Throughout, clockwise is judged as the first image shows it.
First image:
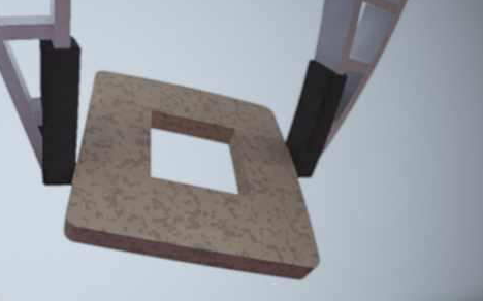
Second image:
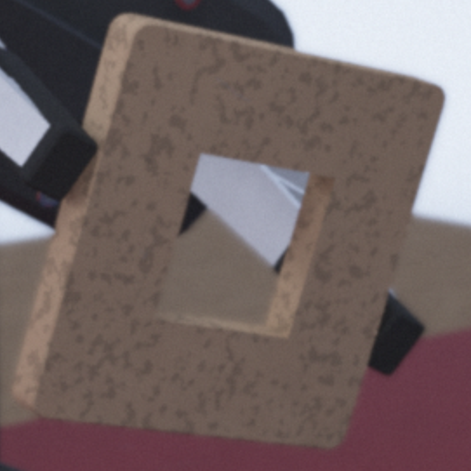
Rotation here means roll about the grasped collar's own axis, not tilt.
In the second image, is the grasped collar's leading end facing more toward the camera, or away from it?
Toward

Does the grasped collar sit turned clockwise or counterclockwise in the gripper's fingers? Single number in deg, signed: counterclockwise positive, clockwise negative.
-15

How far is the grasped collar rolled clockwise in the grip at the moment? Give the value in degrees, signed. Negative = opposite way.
15
